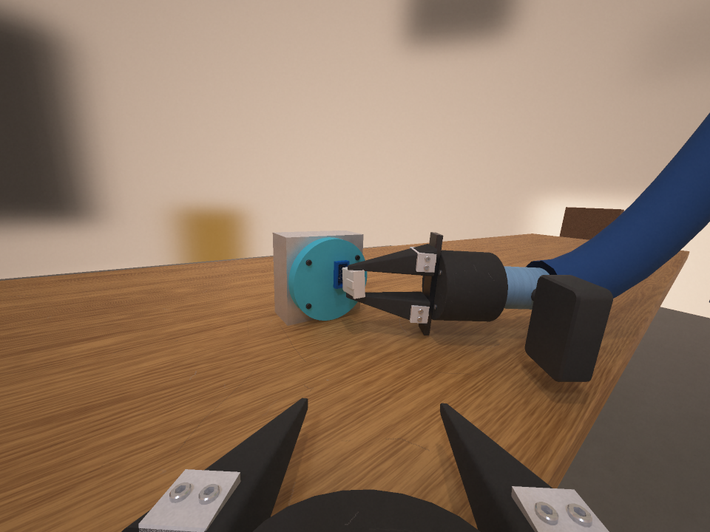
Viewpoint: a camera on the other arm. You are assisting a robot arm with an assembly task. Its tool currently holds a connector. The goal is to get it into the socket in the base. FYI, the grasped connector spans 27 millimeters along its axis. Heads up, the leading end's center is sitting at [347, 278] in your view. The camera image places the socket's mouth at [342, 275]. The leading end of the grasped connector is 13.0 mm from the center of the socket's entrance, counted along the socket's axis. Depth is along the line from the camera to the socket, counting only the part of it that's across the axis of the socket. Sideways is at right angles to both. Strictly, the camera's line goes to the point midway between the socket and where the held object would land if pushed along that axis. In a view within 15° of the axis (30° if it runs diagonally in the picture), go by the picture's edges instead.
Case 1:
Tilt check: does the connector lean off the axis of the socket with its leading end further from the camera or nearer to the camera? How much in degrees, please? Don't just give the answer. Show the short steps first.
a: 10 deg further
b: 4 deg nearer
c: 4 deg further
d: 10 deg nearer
Leading end at [347, 278]
20 mm back along its center line: [356, 283]
If it were straight, that would be at [358, 284]
The difference has a component of 2.8 px nearer to the camera
At about 0.82 px/mm, that's 2.8 / 0.82 = 3.4 mm
Its tail end leans asin(3.4 / 20) = 10° that way, so its leading end points further from the camera
Answer: a
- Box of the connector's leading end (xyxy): [342, 266, 352, 290]
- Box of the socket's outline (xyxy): [337, 263, 347, 286]
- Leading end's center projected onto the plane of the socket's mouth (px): [340, 275]
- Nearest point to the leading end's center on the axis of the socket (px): [349, 278]
